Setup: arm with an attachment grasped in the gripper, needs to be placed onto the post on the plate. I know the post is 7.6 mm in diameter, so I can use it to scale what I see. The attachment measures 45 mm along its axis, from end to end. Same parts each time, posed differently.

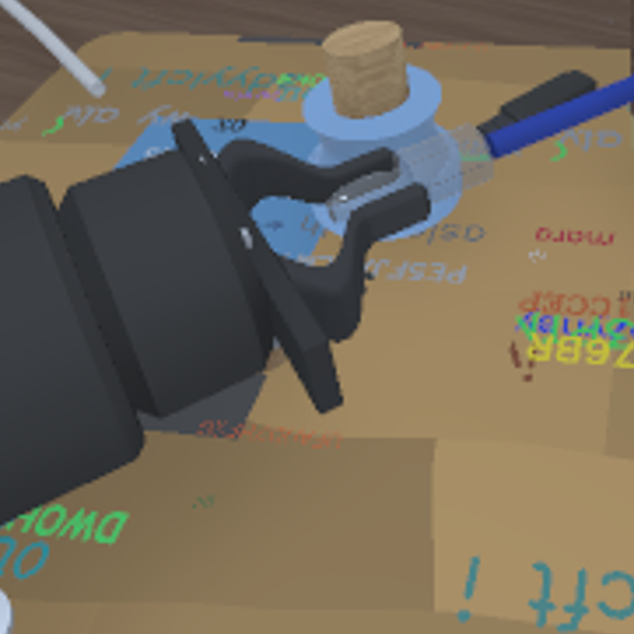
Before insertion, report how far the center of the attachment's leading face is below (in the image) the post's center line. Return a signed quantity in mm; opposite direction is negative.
0
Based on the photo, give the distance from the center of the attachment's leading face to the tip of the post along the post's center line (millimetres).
4

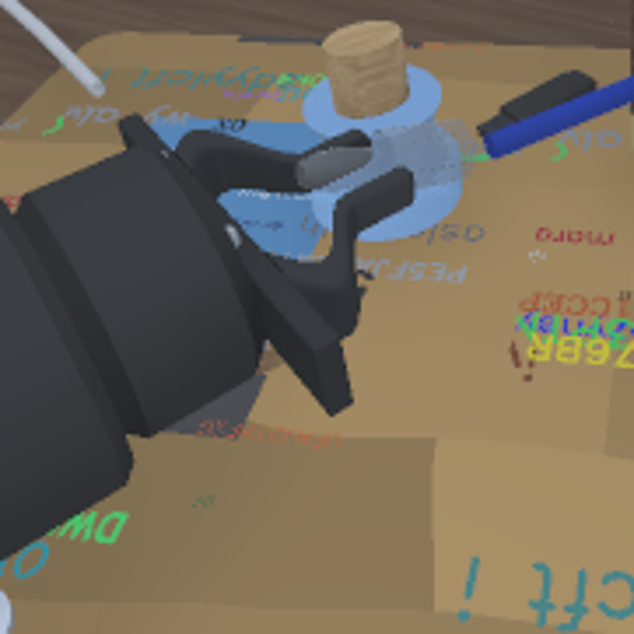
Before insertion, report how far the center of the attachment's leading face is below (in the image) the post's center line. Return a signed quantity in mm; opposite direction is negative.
-3
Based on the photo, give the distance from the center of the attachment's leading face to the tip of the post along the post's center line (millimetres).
12

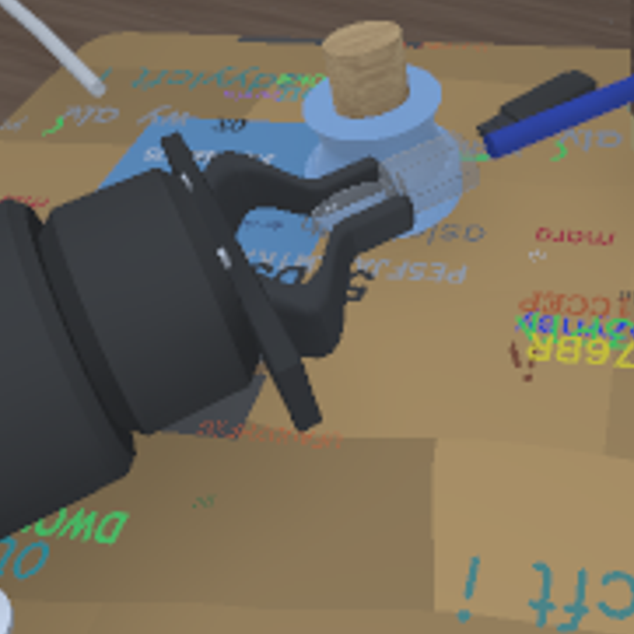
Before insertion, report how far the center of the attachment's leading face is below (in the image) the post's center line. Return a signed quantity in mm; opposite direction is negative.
0
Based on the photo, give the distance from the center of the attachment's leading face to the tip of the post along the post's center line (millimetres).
8

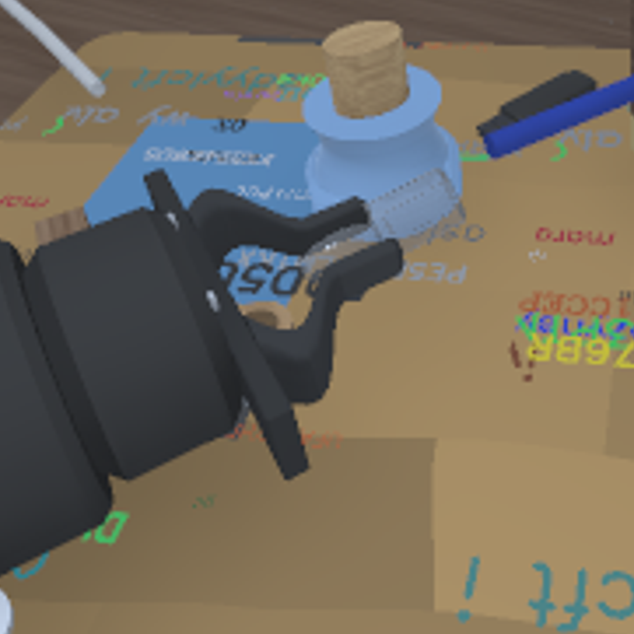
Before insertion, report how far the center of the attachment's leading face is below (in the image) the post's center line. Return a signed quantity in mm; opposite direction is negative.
8
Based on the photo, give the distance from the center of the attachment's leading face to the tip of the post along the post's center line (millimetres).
15
